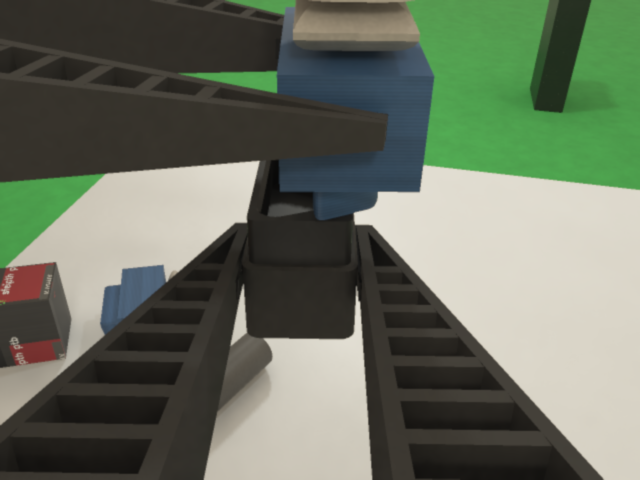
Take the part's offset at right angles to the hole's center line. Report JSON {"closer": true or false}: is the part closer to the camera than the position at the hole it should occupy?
{"closer": true}

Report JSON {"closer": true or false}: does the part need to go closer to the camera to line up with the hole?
{"closer": false}

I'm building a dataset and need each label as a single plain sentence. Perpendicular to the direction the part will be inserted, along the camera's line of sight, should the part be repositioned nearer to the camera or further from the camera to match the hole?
It should be repositioned further from the camera.

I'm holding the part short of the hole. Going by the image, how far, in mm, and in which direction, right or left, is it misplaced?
9 mm, right

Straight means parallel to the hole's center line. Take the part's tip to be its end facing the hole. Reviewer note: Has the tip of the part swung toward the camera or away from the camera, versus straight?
The tip has swung 4° away from the camera.

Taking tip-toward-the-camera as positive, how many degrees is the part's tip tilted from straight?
-4 degrees
